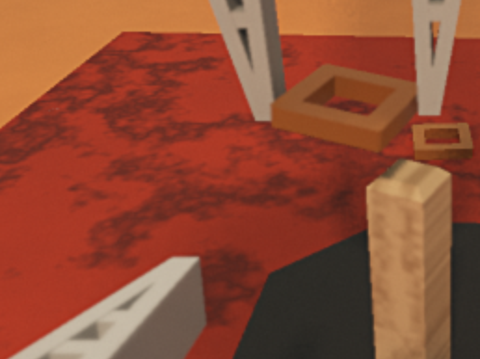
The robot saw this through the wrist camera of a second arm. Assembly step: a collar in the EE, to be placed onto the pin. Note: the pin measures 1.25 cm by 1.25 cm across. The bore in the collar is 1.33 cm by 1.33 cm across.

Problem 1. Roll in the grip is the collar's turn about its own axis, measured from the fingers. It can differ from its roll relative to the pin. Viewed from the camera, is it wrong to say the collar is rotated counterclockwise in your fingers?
Yes

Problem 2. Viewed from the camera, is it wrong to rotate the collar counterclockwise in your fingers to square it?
No

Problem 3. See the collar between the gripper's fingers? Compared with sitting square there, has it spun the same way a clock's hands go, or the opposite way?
It has spun the same way as a clock's hands, by 19°.

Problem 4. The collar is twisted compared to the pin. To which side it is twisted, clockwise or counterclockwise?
Counterclockwise

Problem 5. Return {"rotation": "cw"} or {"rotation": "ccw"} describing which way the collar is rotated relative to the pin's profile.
{"rotation": "ccw"}

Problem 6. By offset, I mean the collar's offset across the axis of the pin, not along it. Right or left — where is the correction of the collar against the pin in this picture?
Right

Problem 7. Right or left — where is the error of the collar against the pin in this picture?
Left

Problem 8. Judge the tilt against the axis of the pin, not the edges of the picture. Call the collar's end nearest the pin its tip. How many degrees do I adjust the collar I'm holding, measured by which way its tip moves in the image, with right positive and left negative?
3°

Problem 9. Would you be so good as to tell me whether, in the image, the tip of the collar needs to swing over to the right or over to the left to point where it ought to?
It needs to swing 3° over to the right.

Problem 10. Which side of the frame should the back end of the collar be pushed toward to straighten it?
Left

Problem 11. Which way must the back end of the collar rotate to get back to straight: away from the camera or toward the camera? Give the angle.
Away from the camera, 2°

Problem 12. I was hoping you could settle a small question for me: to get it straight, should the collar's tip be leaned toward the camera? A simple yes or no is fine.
Yes
